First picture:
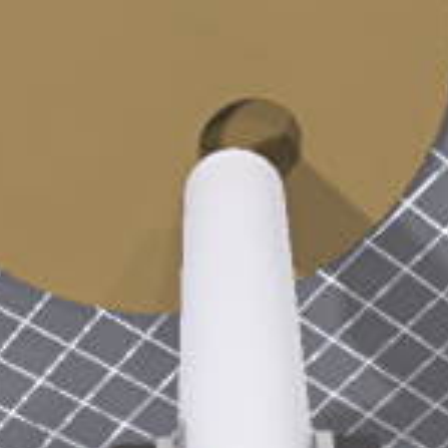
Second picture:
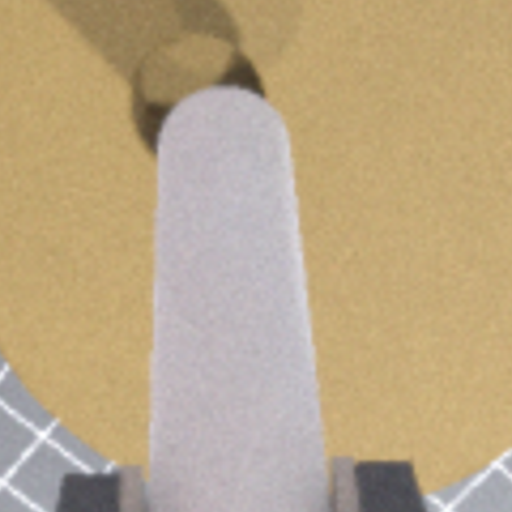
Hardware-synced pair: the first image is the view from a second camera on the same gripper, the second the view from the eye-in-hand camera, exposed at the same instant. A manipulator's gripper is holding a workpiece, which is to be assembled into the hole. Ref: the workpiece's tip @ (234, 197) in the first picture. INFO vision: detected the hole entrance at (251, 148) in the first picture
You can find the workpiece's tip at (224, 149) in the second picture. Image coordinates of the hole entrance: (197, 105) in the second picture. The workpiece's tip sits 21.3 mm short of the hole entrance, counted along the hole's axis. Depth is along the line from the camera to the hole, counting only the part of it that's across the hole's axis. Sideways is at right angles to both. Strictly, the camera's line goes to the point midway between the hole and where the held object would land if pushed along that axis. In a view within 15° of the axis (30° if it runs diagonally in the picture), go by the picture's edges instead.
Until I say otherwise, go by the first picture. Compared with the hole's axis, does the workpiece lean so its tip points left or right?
Right

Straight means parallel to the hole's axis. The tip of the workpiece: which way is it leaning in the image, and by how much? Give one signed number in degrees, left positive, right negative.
-4°

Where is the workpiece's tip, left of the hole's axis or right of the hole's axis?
Left

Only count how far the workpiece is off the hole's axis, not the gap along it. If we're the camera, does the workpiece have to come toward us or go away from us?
away from us

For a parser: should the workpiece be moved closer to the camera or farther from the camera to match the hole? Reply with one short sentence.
It should be moved farther from the camera.

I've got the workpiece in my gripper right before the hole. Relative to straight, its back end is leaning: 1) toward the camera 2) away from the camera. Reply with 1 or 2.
1

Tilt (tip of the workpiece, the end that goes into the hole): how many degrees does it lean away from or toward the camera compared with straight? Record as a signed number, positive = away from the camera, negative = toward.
9°
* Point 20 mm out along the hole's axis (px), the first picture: (263, 197)
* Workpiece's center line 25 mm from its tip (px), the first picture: (236, 251)
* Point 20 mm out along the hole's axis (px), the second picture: (185, 137)
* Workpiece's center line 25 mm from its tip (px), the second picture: (227, 221)
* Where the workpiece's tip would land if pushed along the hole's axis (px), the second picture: (235, 114)
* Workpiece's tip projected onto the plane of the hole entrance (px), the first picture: (222, 144)

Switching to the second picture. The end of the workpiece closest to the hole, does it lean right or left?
It leans left.

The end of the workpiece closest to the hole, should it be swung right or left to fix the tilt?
It should be swung right.

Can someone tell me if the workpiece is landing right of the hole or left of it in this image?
It's landing right of it.

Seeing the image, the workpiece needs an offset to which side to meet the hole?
The left
